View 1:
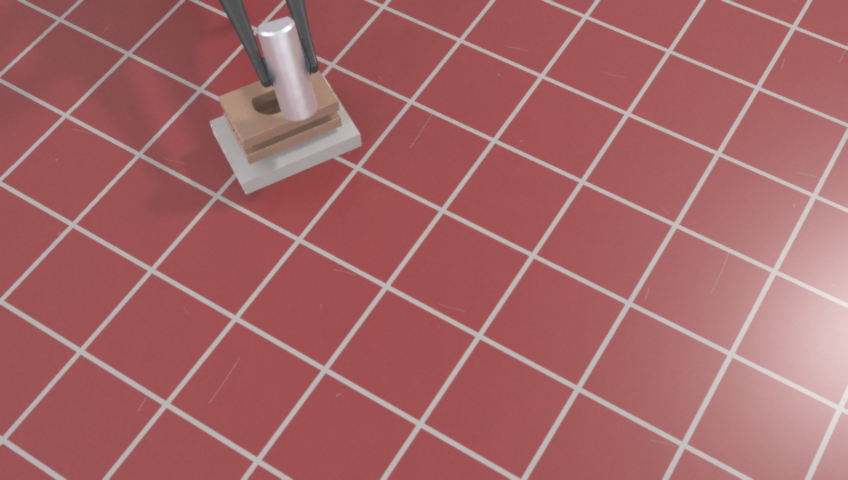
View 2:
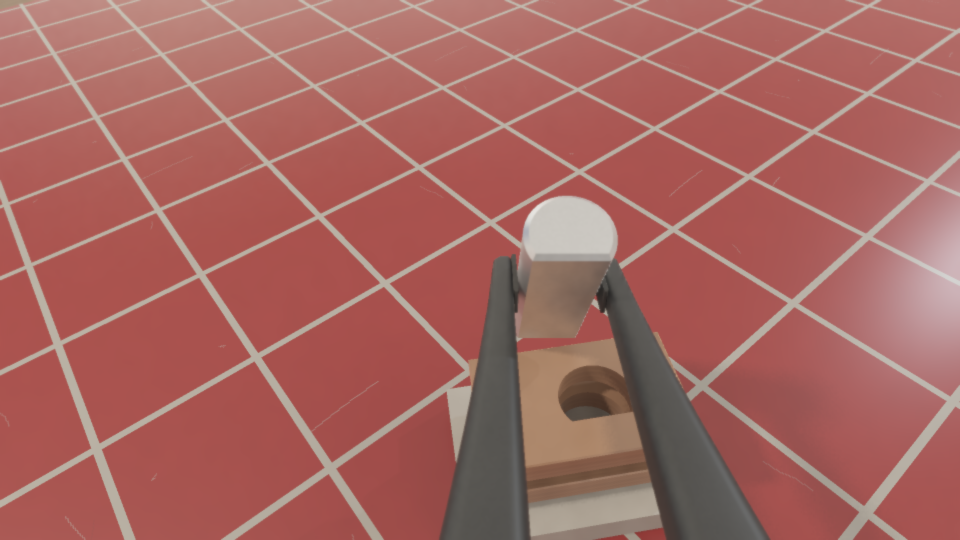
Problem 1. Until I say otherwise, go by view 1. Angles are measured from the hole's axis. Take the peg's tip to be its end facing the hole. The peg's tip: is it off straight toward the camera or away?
Toward, by 19°.

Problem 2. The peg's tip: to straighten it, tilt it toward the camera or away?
Away, by 19°.

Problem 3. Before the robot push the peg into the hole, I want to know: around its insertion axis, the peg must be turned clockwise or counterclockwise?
Counterclockwise

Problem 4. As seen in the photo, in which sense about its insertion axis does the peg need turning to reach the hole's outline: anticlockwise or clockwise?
anticlockwise

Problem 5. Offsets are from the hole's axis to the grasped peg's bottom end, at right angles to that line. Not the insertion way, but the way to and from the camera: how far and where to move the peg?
19 mm farther from the camera

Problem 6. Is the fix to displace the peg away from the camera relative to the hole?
Yes

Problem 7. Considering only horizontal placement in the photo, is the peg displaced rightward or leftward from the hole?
It's displaced rightward.

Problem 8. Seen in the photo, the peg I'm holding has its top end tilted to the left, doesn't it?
Yes
